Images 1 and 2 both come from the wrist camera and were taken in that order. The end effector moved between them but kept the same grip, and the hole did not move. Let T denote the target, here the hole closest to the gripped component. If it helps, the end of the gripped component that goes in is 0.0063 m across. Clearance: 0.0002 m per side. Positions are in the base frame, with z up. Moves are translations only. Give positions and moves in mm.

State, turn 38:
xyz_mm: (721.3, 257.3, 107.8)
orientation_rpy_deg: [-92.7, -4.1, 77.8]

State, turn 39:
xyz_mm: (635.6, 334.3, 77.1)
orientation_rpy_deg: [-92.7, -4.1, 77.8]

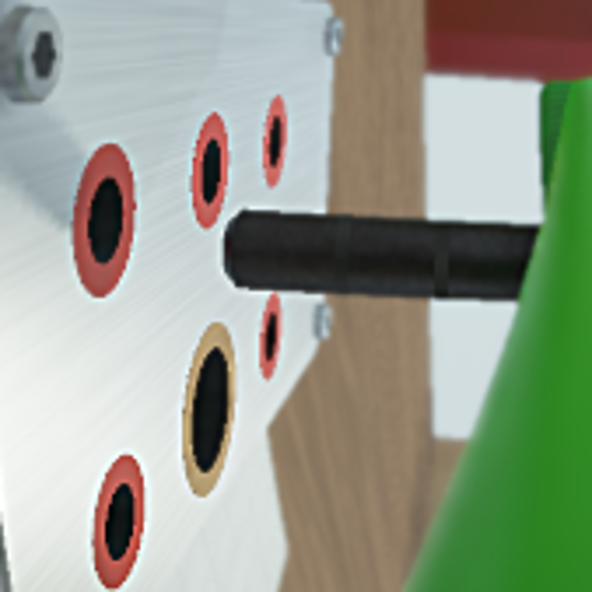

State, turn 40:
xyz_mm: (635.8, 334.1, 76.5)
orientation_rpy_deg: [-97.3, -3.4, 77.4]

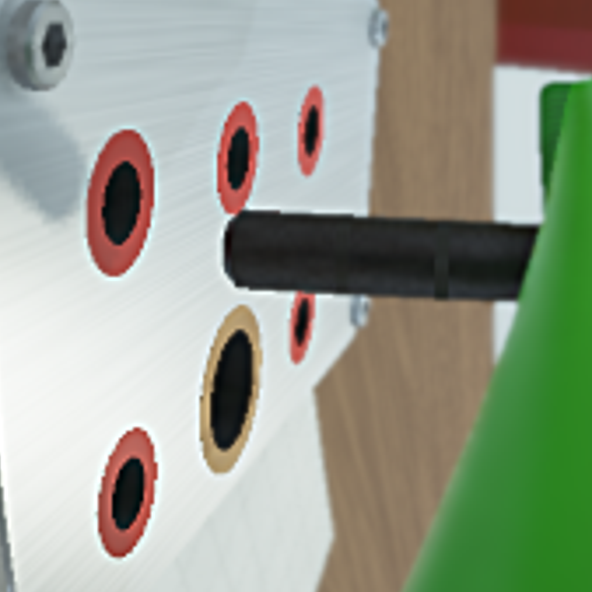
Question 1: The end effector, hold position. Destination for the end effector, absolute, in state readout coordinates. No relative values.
(635.8, 334.1, 76.5)

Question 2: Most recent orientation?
[-97.3, -3.4, 77.4]
